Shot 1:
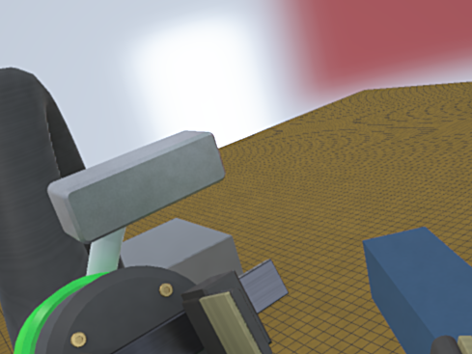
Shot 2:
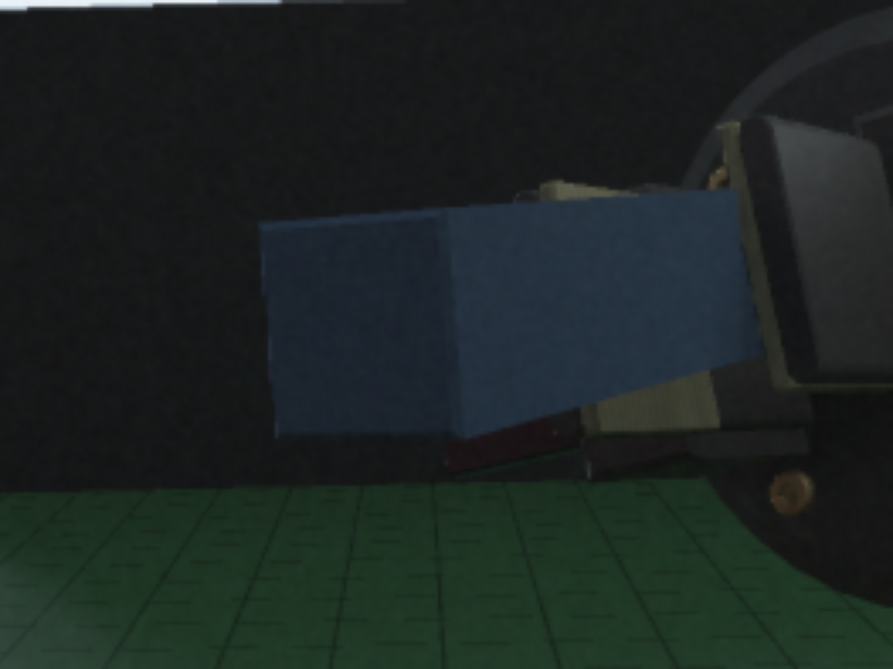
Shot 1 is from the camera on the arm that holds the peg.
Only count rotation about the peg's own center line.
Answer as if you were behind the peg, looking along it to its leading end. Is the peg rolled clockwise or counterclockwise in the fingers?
Counterclockwise

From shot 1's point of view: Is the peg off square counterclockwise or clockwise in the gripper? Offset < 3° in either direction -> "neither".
Counterclockwise

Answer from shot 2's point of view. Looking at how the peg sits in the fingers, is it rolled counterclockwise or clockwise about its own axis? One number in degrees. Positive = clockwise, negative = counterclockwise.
12
